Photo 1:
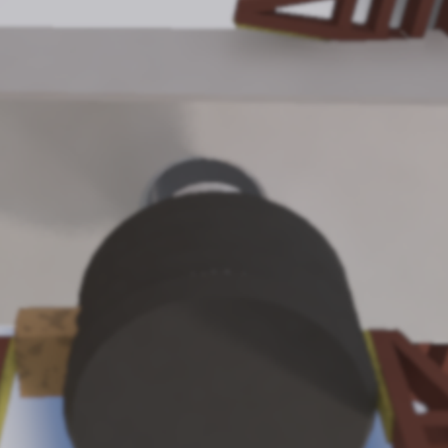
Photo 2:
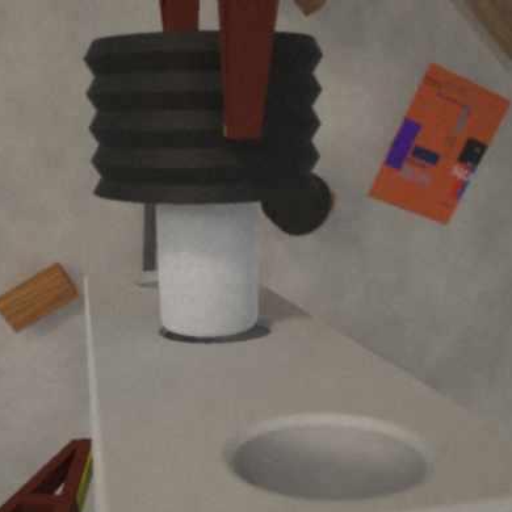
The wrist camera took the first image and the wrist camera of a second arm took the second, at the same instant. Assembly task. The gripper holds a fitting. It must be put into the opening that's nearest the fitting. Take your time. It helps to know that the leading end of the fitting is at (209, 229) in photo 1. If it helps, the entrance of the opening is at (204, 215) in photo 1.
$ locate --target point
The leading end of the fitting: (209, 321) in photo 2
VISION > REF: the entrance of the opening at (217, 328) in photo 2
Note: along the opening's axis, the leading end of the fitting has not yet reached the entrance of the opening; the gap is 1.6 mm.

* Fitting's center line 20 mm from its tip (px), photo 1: (213, 295)
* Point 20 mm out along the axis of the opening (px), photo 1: (195, 280)
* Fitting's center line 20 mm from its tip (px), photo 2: (206, 213)
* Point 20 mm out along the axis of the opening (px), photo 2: (213, 221)
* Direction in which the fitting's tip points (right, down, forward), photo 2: [0.02, 0.95, 0.31]
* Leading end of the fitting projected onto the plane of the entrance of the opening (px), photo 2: (209, 330)
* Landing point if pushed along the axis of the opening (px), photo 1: (210, 224)
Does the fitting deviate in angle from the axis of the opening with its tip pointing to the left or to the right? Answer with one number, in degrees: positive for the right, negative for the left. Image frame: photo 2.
-1
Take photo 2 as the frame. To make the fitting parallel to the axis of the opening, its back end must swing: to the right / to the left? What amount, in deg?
Left, 1°
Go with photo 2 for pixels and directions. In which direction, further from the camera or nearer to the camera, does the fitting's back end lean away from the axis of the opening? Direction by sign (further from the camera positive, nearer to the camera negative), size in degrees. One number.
-5
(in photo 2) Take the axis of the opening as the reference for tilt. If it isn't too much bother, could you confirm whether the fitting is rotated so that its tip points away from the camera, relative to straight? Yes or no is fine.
Yes
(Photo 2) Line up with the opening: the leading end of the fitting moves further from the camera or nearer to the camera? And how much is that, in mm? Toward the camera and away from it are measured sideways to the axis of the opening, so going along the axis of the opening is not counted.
Further, 1.1 mm
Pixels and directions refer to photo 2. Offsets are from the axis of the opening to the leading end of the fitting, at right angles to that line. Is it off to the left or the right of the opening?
left
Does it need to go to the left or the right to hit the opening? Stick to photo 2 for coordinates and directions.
right
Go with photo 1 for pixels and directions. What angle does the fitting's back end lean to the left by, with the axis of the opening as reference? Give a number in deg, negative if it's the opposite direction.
-5
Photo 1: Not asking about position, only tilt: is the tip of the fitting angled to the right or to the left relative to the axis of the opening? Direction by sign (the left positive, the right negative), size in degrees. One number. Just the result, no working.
5
